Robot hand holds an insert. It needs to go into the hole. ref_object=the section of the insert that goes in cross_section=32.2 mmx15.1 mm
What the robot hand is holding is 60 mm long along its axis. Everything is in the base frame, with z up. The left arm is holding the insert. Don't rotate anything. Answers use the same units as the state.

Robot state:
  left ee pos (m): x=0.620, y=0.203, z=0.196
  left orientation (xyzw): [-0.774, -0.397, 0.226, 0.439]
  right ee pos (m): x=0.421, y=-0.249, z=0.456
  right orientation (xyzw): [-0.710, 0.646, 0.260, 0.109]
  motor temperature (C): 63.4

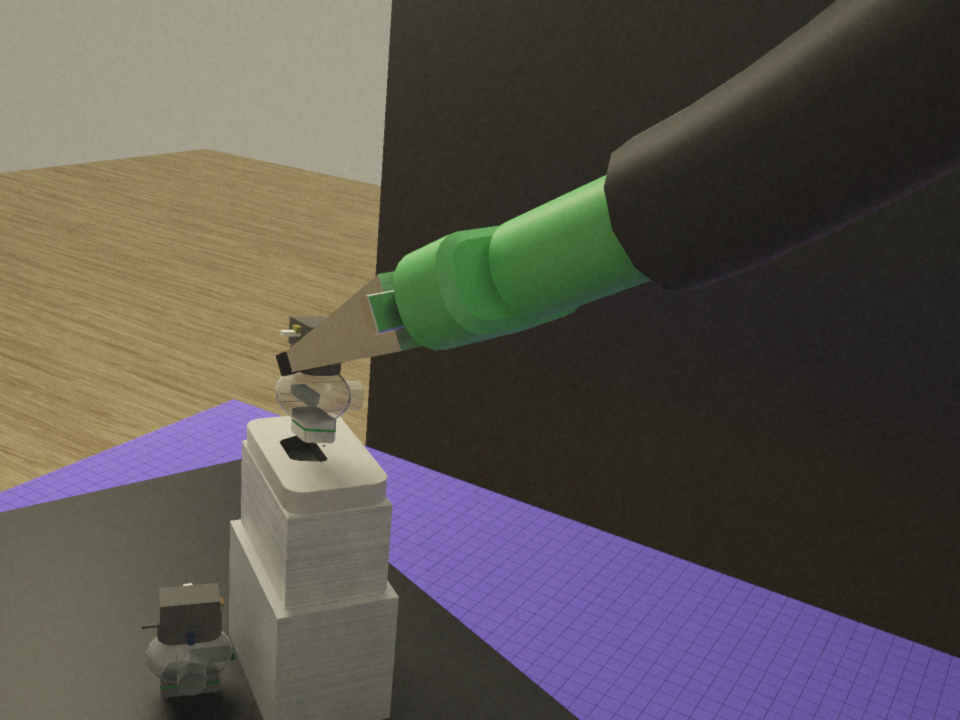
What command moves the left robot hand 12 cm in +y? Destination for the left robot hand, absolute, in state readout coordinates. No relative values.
x=0.620, y=0.323, z=0.196
